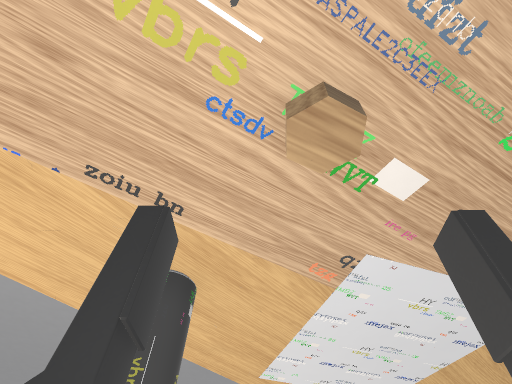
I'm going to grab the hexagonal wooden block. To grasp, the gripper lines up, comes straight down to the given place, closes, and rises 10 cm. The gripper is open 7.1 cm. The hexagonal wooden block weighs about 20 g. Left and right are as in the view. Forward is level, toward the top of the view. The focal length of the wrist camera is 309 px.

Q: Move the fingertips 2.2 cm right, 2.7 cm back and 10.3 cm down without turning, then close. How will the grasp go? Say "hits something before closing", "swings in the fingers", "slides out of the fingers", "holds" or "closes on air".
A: holds
